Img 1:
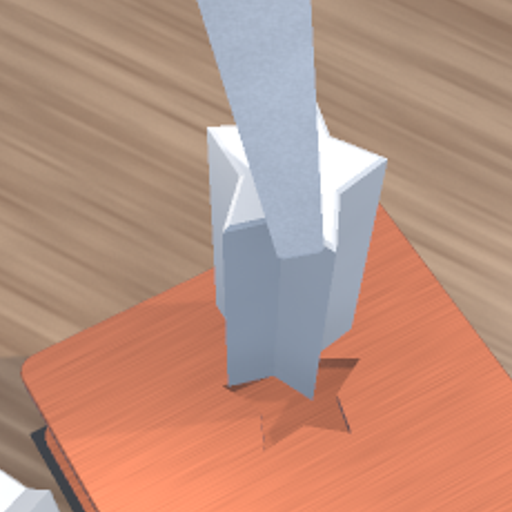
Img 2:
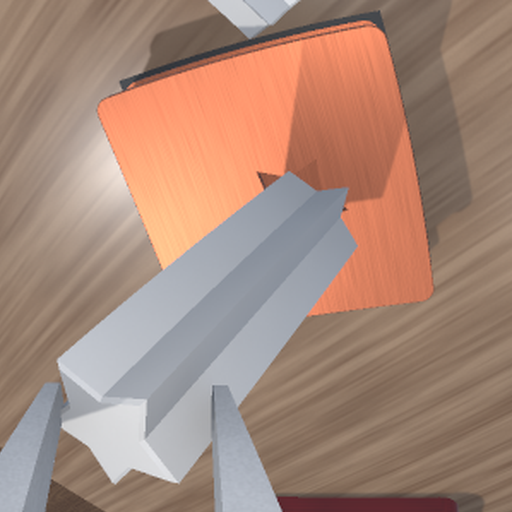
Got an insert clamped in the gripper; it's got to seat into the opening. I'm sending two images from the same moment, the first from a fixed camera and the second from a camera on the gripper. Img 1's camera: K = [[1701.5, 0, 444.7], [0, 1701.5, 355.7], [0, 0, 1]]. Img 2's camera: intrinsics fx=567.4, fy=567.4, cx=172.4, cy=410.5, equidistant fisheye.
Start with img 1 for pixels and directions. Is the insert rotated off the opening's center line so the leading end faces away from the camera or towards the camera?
Away
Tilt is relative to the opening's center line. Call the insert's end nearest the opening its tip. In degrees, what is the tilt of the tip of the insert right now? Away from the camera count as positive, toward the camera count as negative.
+17°
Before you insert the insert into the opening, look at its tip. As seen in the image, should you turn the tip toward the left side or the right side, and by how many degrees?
The right side, 3 degrees
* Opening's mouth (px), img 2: (296, 203)
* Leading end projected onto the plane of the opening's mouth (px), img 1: (284, 369)
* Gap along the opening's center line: 13.3 mm
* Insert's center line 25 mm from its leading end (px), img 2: (283, 248)
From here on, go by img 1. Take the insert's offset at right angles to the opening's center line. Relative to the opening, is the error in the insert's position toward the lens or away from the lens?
Away from the lens
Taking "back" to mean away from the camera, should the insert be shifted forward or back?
forward
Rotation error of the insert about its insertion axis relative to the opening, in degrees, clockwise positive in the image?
+21
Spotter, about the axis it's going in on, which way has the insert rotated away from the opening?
Clockwise
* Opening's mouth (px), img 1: (296, 390)
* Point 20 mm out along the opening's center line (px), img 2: (292, 226)
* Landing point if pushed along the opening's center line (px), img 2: (316, 201)
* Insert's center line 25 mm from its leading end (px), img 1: (282, 307)
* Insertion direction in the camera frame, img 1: [-0.01, 0.53, 0.85]
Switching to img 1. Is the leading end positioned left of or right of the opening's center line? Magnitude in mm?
2.0 mm left
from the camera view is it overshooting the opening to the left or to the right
to the left
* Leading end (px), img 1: (280, 338)
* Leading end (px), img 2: (314, 216)
